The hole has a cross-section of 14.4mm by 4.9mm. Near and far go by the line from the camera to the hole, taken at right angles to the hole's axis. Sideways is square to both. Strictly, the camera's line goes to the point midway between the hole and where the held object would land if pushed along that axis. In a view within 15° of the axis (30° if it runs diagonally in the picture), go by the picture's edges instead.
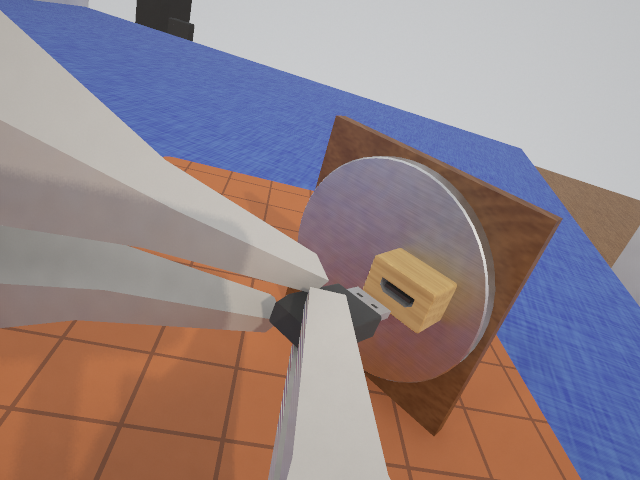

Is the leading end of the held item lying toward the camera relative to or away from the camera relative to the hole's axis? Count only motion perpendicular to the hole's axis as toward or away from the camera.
toward
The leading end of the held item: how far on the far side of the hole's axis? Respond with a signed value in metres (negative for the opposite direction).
-0.0021
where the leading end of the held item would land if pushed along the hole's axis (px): (400, 291)
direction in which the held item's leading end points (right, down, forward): [0.64, -0.06, 0.76]
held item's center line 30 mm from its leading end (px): (310, 322)
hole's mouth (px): (395, 293)
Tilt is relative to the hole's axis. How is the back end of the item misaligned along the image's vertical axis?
Tilted up
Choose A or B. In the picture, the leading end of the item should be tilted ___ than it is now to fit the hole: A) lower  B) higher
B
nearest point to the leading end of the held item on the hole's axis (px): (367, 306)
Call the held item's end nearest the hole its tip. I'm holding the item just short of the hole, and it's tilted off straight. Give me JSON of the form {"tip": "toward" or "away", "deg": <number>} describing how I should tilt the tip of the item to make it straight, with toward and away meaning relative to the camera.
{"tip": "toward", "deg": 6}
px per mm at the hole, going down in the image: 2.9
